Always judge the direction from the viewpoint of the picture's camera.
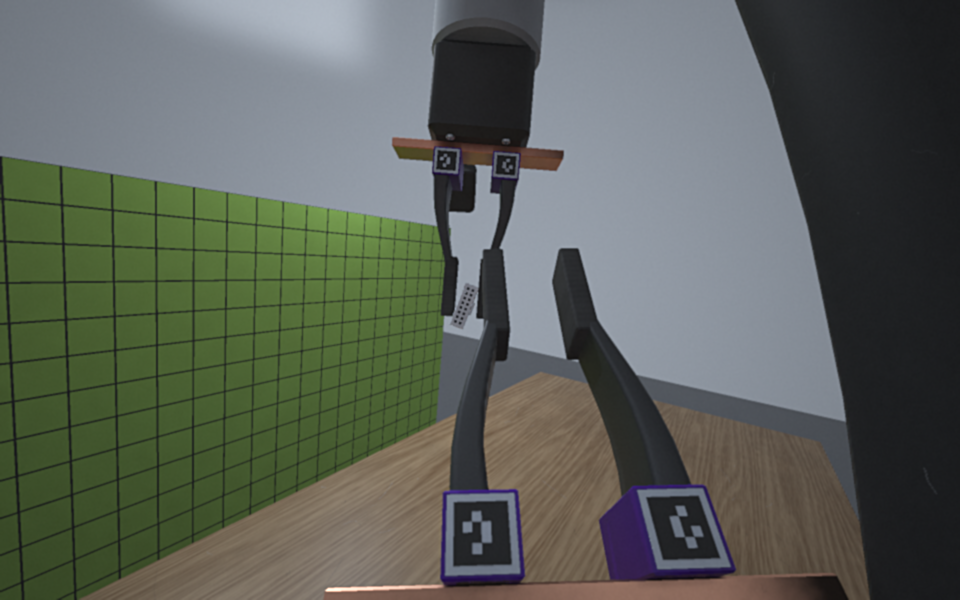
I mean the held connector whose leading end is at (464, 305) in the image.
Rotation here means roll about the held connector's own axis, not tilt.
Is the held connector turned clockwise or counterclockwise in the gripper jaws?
clockwise
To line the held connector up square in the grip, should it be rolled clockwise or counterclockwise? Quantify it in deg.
17° counterclockwise
